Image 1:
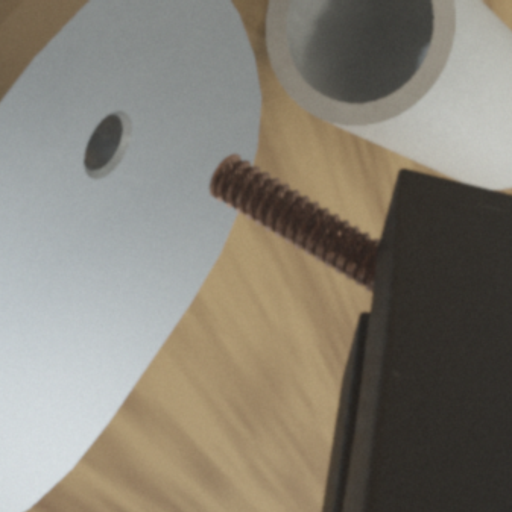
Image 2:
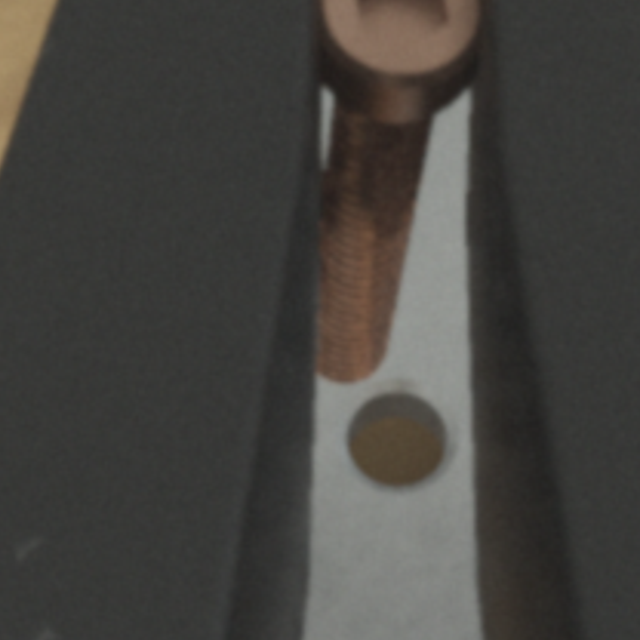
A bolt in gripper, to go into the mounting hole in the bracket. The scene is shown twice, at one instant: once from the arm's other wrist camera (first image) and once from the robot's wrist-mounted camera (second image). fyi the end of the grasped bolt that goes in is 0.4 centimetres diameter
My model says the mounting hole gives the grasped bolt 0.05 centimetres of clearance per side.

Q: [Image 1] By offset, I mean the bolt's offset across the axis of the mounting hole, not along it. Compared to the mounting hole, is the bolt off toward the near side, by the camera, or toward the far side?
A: Toward the near side, 1.4 mm.

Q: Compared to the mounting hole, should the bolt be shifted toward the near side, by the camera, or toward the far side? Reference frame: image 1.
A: Toward the far side, 1.4 mm.

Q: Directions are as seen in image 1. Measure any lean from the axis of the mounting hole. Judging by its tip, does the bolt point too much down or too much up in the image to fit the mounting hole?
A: up

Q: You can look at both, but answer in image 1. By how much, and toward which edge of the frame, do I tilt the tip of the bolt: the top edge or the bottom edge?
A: 3.4° toward the bottom edge

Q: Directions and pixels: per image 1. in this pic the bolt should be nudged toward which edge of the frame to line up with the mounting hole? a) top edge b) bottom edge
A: b

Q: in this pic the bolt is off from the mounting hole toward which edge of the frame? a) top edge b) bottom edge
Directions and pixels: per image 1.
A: a

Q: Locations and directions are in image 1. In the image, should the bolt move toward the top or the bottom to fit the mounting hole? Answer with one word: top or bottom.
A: bottom

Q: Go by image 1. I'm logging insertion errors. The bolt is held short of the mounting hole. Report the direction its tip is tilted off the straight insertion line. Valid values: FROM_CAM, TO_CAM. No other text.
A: TO_CAM

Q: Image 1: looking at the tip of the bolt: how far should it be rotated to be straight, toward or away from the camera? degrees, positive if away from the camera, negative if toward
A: +1.8°

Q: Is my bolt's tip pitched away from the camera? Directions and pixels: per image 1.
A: No.
